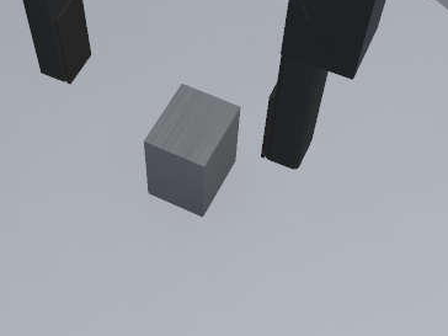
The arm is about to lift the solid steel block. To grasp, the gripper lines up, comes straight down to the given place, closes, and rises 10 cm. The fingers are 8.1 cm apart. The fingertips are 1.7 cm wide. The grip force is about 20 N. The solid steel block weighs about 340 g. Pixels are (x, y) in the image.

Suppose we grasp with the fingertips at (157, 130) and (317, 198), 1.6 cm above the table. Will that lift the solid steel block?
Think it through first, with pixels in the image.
Way in: clear.
The fingers overlap it by 2.6 cm from their tips.
Width at the pads: 2.8 cm
Once gripped, the pads press on it head-on.
Weight: about 340 g
Center of mass: (192, 151), 0.6 cm horizontally from the middle of where it's gripped
The pads can hold that.
Answer: Yes
